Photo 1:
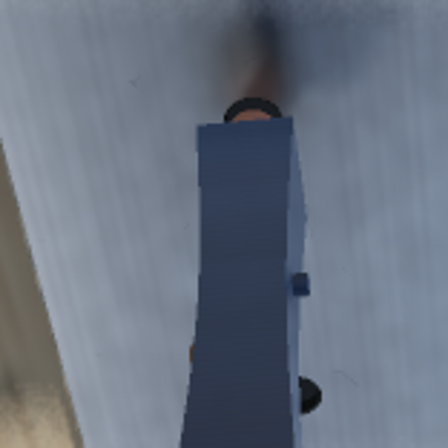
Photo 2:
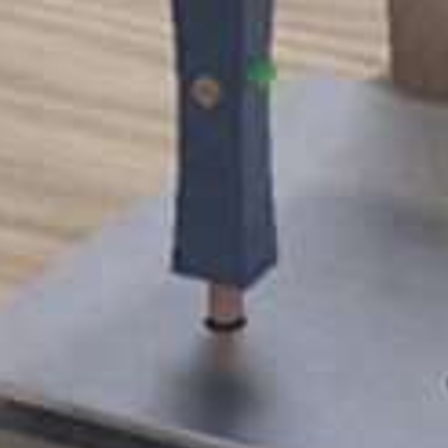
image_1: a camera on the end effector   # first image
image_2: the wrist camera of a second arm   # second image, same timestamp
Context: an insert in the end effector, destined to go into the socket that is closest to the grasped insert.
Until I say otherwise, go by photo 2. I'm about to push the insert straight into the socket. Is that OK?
Yes. It's lined up and straight, so push it straight in.
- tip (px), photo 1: (253, 130)
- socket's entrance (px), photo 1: (253, 123)
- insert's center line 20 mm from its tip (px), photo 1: (250, 303)
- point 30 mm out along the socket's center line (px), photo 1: (248, 399)
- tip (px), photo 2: (225, 314)
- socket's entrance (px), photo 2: (225, 321)
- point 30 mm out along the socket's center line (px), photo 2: (224, 47)
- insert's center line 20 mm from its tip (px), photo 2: (224, 133)
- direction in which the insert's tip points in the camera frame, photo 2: [-0.06, 0.93, 0.37]
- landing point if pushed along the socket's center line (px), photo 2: (225, 321)
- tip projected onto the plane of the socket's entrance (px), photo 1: (253, 123)
